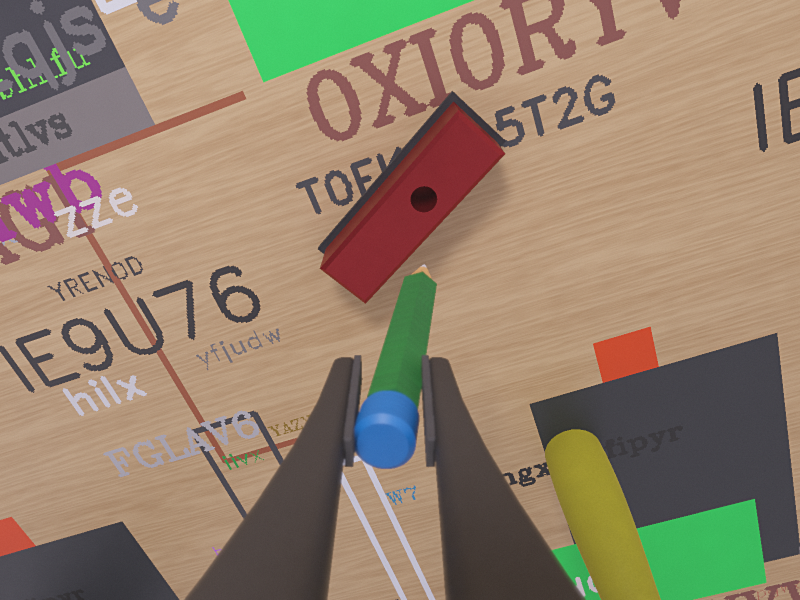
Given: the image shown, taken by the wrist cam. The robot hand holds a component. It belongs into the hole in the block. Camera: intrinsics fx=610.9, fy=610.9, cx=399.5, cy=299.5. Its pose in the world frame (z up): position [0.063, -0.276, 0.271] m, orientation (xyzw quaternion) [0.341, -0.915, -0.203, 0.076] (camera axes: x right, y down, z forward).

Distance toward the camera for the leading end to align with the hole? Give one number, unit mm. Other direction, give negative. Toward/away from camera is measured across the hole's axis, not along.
0.6
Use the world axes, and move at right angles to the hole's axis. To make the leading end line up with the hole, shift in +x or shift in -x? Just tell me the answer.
-x
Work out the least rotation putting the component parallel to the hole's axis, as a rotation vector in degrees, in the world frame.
[1, -7, 0]
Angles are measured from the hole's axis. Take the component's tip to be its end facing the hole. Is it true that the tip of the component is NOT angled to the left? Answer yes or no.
yes
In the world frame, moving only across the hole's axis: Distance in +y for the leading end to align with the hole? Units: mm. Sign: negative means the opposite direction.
-2.1
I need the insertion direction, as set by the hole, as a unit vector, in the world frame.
[0.00, 0.00, -1.00]
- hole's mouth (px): (423, 199)
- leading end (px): (424, 266)
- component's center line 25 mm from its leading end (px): (416, 297)
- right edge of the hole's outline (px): (437, 197)
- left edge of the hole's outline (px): (410, 201)
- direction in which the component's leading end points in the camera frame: [0.11, -0.35, 0.93]
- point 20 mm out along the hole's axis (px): (425, 215)
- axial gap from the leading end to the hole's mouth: 64.7 mm
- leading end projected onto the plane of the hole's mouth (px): (417, 201)
